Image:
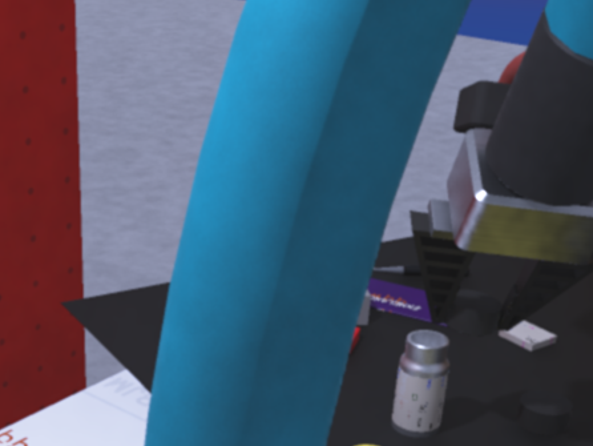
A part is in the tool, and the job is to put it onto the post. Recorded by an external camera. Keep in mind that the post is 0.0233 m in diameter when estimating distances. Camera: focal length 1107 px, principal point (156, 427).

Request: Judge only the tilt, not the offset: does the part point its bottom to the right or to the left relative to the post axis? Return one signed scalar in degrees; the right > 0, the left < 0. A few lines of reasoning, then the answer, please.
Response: Bottom at (468, 323)
10 mm back along its center line: (473, 307)
If it were straight, that would be at (471, 307)
The difference has a component of 2.0 px to the right
At about 1.89 px/mm, that's 2.0 / 1.89 = 1.1 mm
Its upper end leans asin(1.1 / 10) = 6° that way, so its bottom points to the left
Answer: -6
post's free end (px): (428, 338)
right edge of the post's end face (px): (448, 341)
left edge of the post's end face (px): (407, 336)
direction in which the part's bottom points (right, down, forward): [-0.12, 0.85, 0.52]
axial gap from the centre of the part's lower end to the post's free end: 12.6 mm
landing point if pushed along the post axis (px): (465, 344)
